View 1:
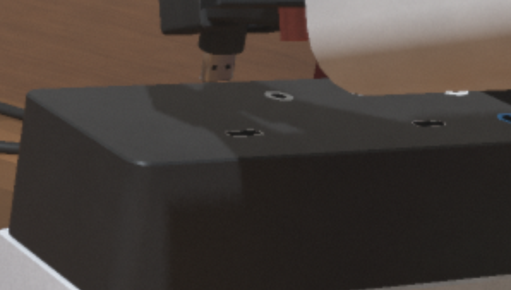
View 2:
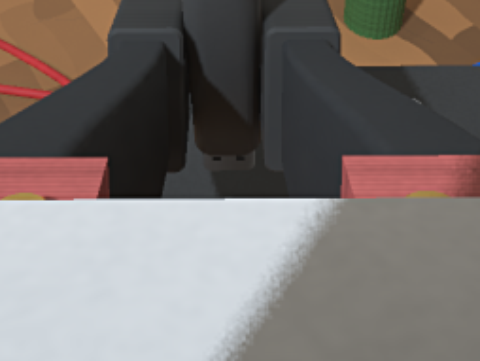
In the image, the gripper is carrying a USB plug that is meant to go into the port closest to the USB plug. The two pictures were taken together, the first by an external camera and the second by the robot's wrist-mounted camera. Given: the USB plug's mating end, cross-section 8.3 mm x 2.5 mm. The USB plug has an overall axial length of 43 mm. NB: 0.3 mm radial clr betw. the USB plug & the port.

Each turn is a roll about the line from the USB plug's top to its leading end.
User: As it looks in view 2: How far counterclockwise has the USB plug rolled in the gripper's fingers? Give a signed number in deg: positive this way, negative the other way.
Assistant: 0
